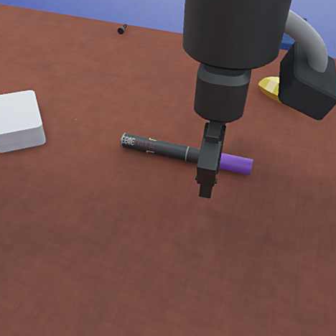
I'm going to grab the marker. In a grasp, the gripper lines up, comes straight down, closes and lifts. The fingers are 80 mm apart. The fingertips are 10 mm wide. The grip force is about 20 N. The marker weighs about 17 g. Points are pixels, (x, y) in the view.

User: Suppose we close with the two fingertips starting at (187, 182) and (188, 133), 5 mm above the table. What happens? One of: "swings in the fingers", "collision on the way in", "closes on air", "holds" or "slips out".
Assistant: holds
